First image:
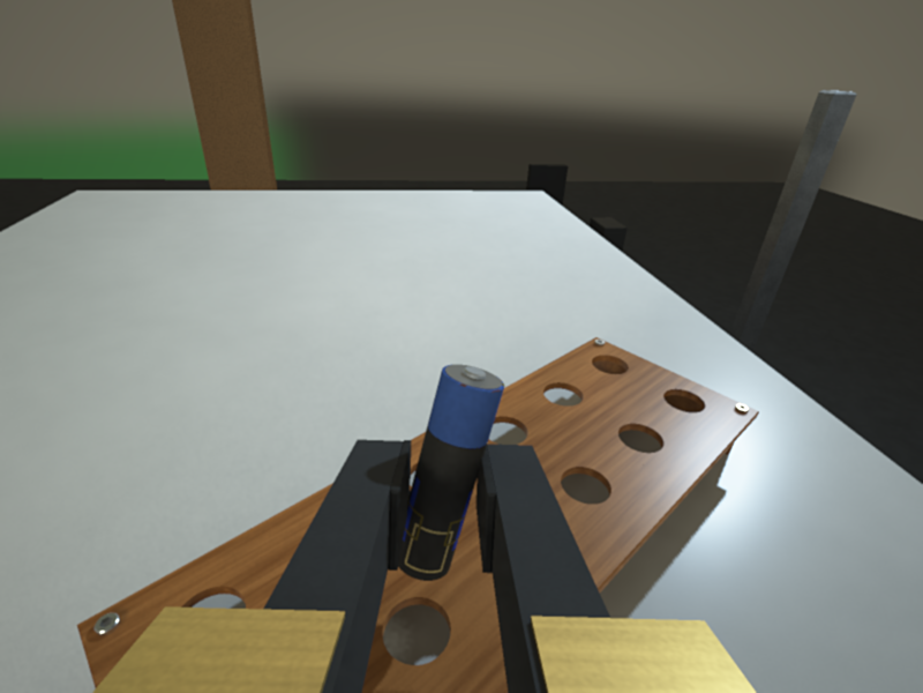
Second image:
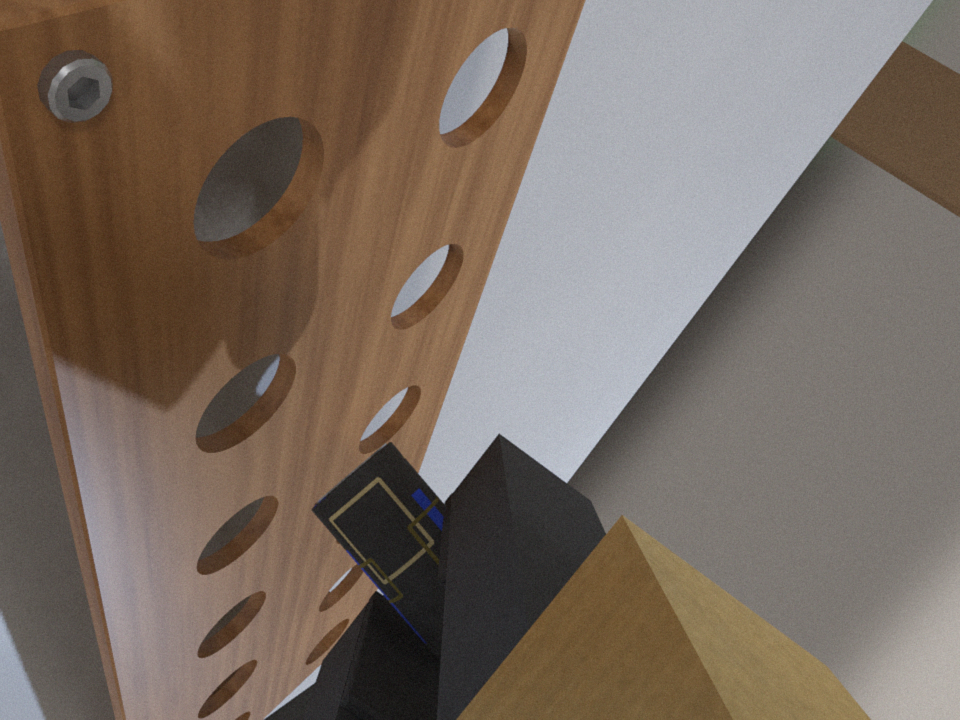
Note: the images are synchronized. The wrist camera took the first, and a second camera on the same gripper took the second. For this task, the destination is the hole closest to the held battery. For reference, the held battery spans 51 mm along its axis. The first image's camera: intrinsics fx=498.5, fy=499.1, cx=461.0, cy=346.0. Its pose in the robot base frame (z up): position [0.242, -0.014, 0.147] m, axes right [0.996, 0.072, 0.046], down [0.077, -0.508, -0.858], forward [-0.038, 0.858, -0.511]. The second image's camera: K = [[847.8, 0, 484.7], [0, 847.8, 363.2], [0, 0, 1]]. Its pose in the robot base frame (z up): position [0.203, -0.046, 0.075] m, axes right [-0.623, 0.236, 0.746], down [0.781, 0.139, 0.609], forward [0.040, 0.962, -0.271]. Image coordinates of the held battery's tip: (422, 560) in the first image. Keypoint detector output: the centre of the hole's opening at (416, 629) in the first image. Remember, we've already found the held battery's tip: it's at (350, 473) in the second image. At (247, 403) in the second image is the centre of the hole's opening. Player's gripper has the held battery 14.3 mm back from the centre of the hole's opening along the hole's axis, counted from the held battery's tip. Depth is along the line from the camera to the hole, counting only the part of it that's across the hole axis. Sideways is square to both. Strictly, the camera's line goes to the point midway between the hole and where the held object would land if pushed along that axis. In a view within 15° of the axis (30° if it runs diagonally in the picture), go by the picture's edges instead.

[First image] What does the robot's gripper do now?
Swing the held battery's rear end 13° left and 13° towards the camera, pivoting on its tip. Shift the held battery 1.2 mm left and 8.9 mm towards the camera. Then slide it straight in.
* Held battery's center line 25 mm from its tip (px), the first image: (446, 473)
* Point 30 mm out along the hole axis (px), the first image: (417, 550)
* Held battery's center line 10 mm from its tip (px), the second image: (397, 528)
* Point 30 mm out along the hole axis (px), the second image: (410, 555)
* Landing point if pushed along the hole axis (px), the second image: (279, 409)
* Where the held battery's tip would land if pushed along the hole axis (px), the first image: (421, 595)
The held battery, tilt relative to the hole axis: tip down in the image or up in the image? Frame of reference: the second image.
Up
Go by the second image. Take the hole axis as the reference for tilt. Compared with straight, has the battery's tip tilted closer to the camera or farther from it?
Closer to the camera.
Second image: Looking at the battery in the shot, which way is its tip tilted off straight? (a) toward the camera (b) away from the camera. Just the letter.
a
